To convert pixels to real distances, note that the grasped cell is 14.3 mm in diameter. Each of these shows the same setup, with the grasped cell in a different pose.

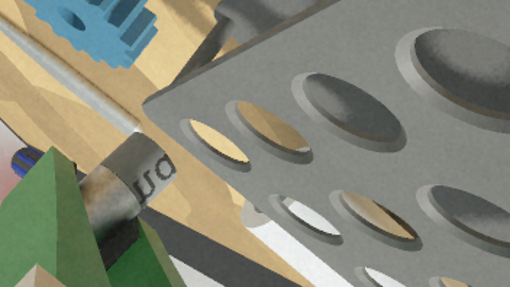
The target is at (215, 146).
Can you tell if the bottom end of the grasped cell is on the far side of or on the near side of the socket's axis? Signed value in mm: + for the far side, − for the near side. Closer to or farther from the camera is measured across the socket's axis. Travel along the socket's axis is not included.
-3.6
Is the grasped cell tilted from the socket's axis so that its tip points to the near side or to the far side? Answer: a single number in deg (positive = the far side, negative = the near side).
3.4
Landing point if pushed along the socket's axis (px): (183, 117)
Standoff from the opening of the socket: 11.0 mm

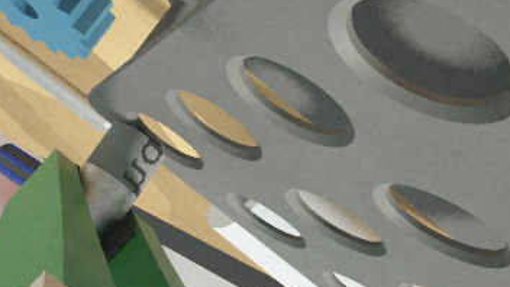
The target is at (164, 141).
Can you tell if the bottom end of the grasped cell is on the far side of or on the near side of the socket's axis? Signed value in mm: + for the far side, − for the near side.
10.1
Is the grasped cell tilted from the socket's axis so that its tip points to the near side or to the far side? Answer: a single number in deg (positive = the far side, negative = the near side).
-0.7
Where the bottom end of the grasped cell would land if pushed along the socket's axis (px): (140, 137)
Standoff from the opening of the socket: 0.3 mm

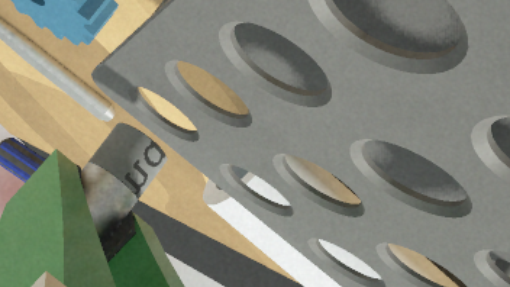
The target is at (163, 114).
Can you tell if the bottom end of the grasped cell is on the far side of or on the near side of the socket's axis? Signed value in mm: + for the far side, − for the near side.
0.0
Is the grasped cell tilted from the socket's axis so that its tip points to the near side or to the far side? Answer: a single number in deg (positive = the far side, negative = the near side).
0.0
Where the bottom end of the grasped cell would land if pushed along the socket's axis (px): (163, 114)
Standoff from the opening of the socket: 8.0 mm

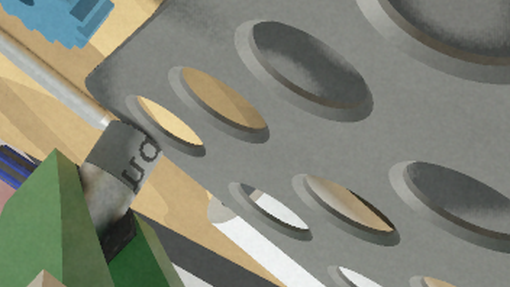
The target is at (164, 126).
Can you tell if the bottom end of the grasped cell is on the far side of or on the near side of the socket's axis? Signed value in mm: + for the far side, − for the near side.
17.7
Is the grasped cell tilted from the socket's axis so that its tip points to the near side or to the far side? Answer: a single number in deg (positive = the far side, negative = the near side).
-1.4
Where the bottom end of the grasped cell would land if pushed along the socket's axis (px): (138, 134)
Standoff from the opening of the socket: 0.6 mm
